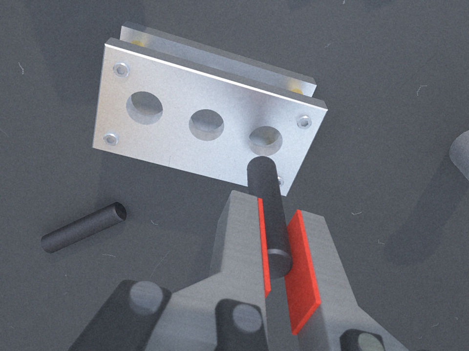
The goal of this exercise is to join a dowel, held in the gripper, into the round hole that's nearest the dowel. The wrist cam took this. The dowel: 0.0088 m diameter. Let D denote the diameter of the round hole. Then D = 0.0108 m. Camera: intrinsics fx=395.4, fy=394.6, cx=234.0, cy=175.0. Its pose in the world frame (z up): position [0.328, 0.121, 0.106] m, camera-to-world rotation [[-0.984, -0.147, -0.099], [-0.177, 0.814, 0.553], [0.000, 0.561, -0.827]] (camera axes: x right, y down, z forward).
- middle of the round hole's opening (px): (265, 141)
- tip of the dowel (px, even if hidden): (261, 167)
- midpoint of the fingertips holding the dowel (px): (270, 219)
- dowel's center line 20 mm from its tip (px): (265, 207)
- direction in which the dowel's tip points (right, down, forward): [0.00, -0.53, 0.85]
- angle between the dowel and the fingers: 2°
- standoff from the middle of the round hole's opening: 8 mm
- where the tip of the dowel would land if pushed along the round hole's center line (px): (259, 153)
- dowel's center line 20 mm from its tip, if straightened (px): (265, 210)
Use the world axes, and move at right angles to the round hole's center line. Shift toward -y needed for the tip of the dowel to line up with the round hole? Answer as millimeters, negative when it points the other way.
+5
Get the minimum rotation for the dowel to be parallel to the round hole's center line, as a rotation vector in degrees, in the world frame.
[-2, 0, 0]
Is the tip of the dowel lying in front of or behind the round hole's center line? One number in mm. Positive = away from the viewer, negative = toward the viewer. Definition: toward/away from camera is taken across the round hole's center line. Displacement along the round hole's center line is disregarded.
+4
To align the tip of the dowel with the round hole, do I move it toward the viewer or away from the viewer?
toward
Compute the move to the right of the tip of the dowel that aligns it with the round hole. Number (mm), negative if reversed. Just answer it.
+2
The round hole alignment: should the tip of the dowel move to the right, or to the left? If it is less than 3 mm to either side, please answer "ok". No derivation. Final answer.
ok
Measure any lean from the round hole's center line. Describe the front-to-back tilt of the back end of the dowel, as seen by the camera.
Leaning toward the camera
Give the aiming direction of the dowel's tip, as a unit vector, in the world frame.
[-0.01, 0.04, -1.00]
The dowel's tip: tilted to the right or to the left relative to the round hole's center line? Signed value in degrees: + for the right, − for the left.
0
